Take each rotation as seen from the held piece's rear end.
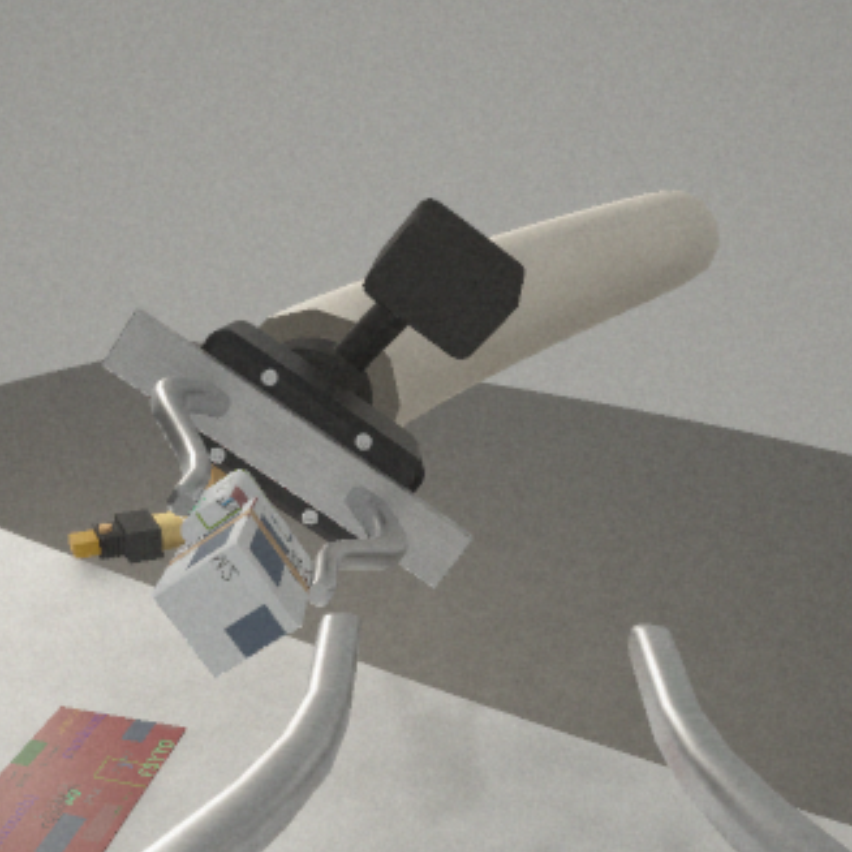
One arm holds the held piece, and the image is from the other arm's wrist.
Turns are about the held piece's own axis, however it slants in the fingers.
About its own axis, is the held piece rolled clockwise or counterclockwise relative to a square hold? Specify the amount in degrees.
counterclockwise, 21 deg
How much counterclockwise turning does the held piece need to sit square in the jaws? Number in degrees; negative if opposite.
-21
